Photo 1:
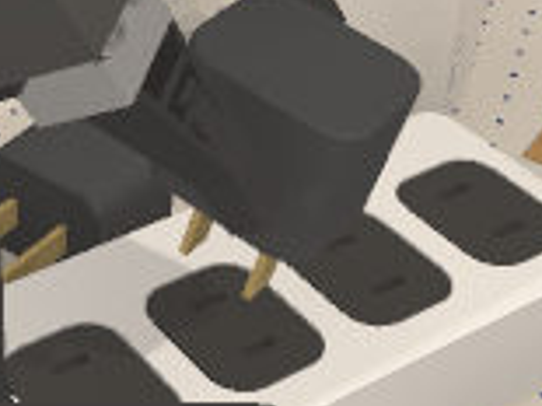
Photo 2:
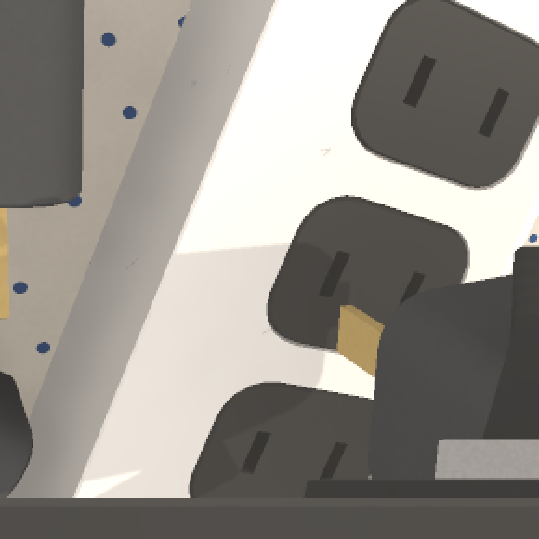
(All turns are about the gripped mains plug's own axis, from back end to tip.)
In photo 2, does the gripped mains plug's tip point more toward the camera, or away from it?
Away
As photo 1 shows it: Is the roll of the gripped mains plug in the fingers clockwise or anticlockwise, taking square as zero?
Clockwise
